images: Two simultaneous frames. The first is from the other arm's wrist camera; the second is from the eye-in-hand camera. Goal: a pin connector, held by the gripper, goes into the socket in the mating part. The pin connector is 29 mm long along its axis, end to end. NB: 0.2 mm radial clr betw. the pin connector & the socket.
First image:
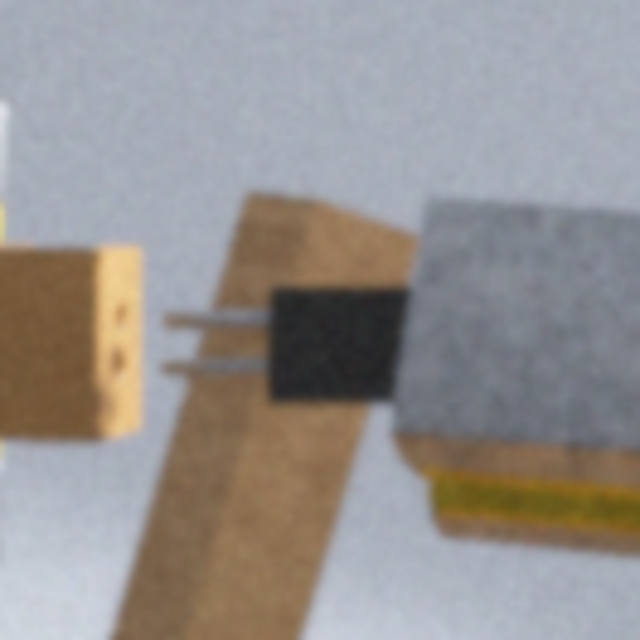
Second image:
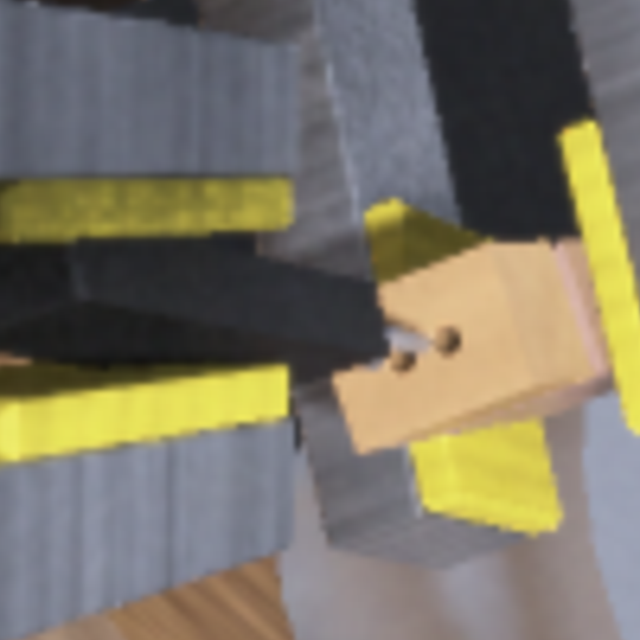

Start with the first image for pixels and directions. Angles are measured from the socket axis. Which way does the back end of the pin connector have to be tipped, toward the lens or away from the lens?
Away from the lens
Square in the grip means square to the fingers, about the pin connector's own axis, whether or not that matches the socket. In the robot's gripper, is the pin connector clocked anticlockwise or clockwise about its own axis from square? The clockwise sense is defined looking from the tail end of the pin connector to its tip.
Anticlockwise
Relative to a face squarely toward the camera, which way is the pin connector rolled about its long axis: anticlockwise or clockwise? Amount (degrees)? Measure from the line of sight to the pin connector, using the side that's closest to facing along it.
Hard to tell from this view: somewhere between 16° clockwise and 18° anticlockwise. I'd look again from closer, or from another side.
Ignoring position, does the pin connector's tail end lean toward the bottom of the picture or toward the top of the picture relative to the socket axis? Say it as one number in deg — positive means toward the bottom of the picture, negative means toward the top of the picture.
0
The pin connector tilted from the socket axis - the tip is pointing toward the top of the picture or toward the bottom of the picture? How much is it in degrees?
0°
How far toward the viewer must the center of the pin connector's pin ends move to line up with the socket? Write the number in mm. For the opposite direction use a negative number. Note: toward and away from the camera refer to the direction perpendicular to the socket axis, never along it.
0.0
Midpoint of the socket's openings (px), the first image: (120, 341)
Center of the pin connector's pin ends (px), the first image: (164, 343)
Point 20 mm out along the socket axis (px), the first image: (499, 346)
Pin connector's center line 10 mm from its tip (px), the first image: (346, 345)
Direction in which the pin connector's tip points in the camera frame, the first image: [-0.99, 0.00, 0.15]
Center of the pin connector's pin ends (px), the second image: (399, 352)
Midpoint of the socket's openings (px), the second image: (421, 349)
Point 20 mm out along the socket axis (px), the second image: (200, 377)
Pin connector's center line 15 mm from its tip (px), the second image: (221, 319)
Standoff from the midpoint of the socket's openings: 2.3 mm
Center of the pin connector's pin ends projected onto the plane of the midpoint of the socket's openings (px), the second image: (421, 349)
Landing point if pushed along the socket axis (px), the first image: (120, 342)
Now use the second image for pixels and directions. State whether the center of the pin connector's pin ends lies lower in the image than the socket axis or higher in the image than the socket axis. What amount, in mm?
0.0 mm
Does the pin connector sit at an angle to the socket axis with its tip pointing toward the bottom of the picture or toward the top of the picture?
Down
